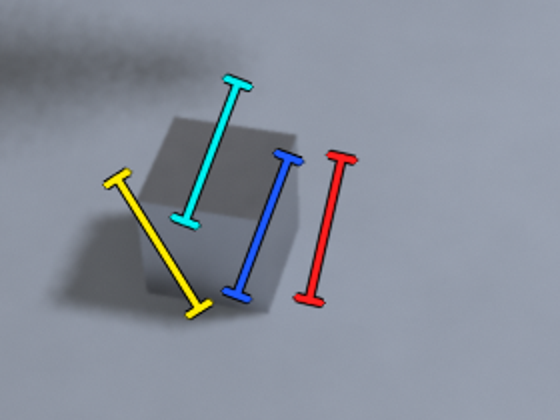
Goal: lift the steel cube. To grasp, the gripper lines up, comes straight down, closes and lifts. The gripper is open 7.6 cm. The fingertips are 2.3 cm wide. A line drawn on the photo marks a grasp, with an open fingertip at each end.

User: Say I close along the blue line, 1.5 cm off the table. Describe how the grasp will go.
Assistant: It's held firmly, and lifts cleanly.
